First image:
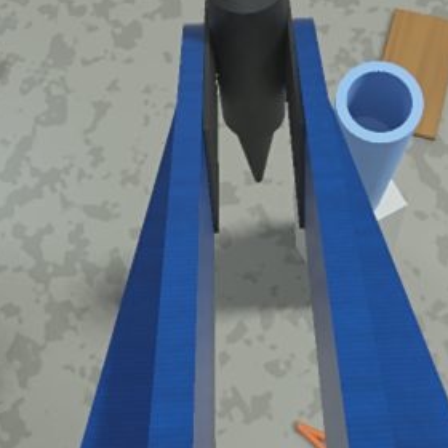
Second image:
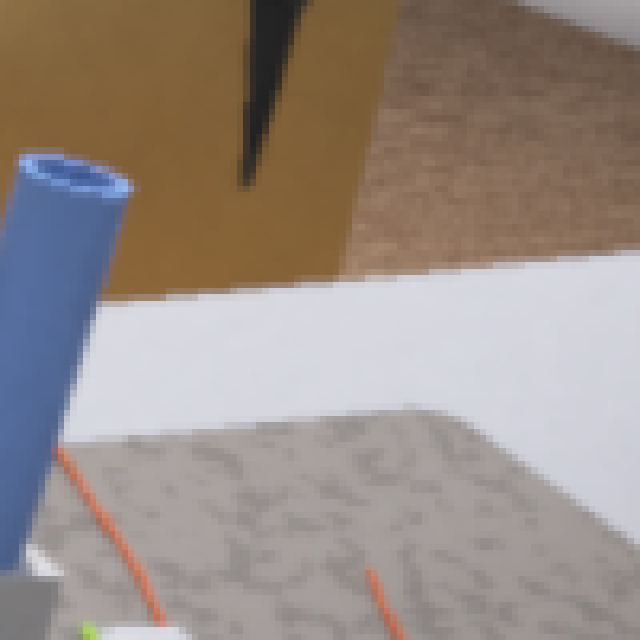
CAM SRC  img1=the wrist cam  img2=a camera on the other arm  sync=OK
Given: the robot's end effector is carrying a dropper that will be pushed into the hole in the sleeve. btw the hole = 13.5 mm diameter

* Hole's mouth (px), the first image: (379, 101)
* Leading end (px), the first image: (258, 179)
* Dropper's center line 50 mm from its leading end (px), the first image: (248, 34)
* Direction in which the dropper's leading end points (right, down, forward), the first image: [0.02, 0.43, 0.90]
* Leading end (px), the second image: (244, 188)
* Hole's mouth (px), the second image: (75, 174)
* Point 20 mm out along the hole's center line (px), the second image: (107, 49)
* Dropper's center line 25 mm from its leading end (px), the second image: (274, 14)
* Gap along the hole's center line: 9.0 mm
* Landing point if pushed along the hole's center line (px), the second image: (227, 248)
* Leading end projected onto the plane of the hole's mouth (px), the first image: (259, 192)
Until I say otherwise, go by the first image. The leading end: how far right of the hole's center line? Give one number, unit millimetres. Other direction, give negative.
-20.4
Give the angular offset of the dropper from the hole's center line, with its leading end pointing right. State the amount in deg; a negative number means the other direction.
1.9
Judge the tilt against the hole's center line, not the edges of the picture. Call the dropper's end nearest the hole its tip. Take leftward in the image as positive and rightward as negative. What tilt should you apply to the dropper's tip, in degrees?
1.9°
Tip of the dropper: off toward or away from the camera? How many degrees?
Toward, 5.9°
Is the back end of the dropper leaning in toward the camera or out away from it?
away
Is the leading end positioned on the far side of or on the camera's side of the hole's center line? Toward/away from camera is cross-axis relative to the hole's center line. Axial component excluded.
Camera's side
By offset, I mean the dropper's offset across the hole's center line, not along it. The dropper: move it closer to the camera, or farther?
Farther
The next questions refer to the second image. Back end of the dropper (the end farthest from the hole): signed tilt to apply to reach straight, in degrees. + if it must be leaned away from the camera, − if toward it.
2.4°
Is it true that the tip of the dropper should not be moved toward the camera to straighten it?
No
